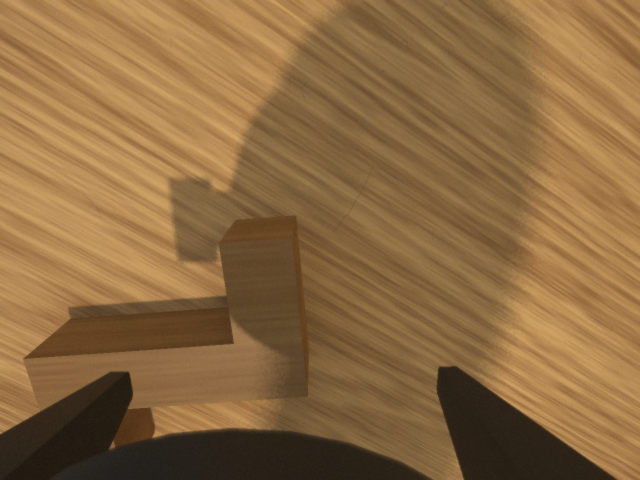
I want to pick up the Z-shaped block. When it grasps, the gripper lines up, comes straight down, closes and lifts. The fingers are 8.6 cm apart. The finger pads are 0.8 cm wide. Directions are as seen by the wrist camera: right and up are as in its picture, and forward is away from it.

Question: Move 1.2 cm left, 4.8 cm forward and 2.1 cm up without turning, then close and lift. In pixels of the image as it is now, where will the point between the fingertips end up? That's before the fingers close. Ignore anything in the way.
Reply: [265, 287]

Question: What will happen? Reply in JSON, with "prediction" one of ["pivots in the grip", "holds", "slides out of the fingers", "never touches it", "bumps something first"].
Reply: {"prediction": "holds"}
